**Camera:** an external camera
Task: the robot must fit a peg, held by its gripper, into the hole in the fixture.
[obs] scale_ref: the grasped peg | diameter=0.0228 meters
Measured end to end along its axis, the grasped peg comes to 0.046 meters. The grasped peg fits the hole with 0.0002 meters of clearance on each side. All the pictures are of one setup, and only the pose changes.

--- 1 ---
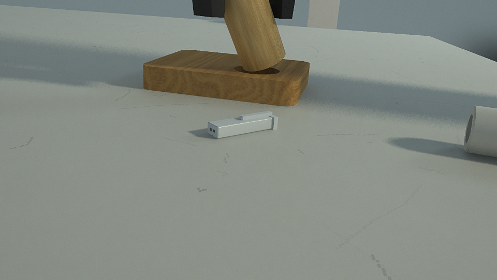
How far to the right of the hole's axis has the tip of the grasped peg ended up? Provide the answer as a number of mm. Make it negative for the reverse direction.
3.3
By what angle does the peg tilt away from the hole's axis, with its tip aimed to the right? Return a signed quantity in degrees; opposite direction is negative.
22
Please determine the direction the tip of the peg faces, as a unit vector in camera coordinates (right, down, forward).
[0.33, 0.79, 0.52]

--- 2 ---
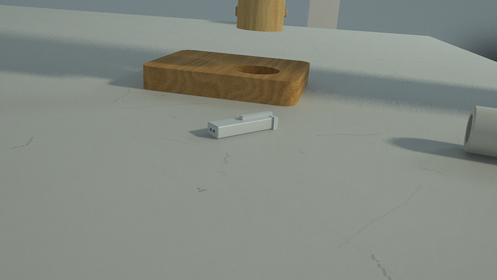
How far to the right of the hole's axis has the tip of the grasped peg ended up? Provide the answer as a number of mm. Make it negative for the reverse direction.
0.0
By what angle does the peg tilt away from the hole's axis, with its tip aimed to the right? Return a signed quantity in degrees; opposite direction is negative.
0
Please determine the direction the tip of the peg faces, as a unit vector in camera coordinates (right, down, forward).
[-0.06, 0.94, 0.33]

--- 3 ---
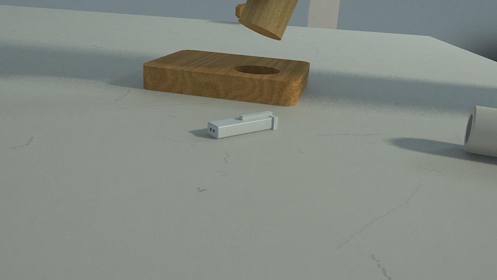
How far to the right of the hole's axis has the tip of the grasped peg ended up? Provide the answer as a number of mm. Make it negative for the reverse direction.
0.0
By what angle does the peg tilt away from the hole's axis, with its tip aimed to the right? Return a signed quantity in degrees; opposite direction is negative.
-20
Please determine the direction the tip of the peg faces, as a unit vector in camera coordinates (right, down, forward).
[-0.40, 0.91, 0.08]

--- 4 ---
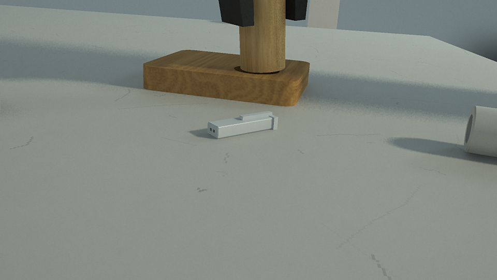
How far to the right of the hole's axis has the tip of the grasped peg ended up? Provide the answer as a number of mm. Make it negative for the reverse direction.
3.0
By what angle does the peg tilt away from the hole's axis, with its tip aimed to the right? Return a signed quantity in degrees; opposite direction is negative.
5
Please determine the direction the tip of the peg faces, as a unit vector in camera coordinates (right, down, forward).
[0.03, 0.92, 0.39]

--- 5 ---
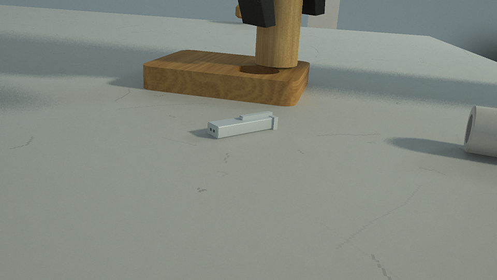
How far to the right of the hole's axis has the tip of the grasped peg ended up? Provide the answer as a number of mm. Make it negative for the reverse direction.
9.7
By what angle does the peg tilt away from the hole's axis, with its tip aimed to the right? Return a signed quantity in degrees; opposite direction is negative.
1
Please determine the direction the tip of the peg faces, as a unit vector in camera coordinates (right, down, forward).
[-0.05, 0.94, 0.35]

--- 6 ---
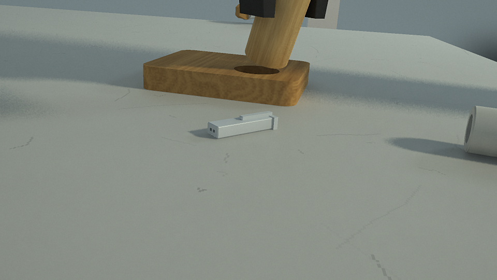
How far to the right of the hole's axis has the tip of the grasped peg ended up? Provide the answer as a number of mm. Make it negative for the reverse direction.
4.3
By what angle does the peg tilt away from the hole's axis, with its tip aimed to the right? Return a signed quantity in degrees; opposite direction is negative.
-13
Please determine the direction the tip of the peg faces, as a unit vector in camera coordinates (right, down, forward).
[-0.27, 0.76, 0.59]

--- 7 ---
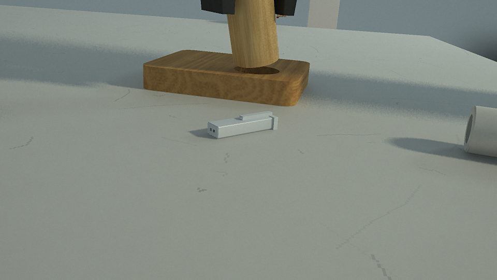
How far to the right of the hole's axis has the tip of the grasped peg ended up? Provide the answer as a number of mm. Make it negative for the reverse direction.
-0.7
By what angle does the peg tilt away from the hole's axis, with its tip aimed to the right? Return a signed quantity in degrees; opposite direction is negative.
10
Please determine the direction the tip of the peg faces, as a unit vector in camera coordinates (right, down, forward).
[0.12, 0.86, 0.49]

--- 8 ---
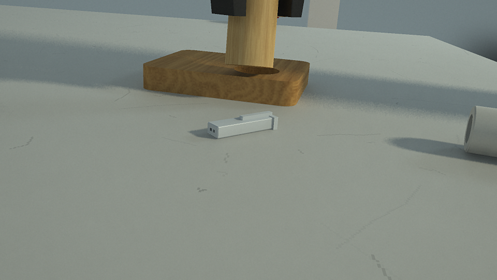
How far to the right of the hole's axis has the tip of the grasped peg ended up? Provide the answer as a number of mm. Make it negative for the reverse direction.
-4.0
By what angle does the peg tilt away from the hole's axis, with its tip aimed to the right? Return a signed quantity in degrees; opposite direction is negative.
-1
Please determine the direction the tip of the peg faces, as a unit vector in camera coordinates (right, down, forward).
[-0.08, 0.99, 0.14]
